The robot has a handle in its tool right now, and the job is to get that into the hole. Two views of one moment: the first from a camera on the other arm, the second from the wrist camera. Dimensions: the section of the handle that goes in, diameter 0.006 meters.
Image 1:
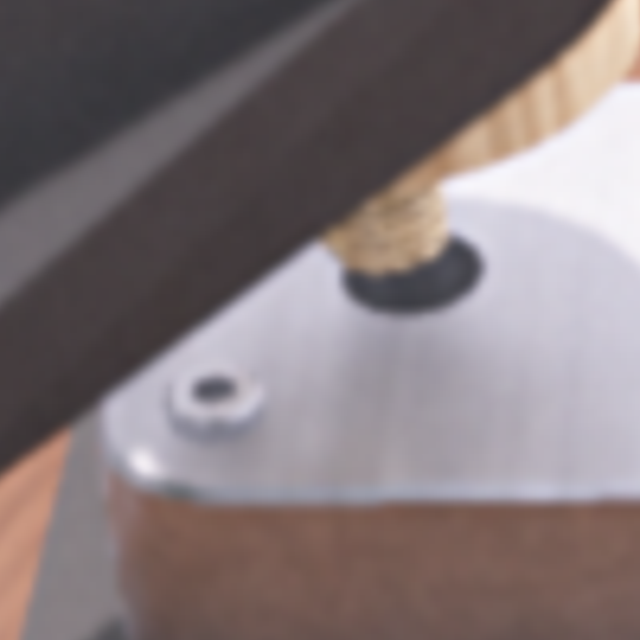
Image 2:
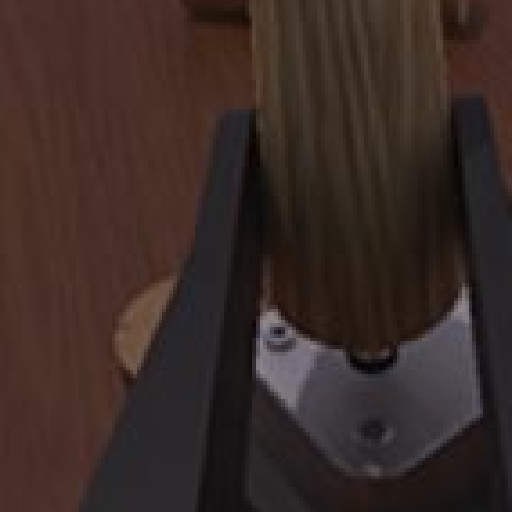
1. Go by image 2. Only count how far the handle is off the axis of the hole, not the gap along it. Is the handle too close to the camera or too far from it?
Too close
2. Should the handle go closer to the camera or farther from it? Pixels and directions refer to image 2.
Farther
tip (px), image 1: (384,234)
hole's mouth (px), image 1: (412,271)
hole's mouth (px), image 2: (372,353)
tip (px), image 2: (372,344)
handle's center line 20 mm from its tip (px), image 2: (361,212)
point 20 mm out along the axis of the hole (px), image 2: (362,224)
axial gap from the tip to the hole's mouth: 3.2 mm
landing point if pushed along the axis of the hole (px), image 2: (373,364)
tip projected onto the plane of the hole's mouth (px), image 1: (390,290)
